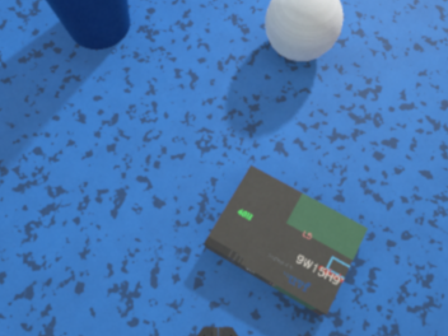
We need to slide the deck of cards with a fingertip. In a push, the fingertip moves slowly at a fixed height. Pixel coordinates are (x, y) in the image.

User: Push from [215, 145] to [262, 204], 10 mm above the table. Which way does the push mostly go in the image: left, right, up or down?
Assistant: down

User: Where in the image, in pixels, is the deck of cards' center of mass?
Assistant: [284, 238]

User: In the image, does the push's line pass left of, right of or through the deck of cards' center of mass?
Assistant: Through it

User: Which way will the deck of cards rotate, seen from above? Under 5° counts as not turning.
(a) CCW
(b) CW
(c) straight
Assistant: c
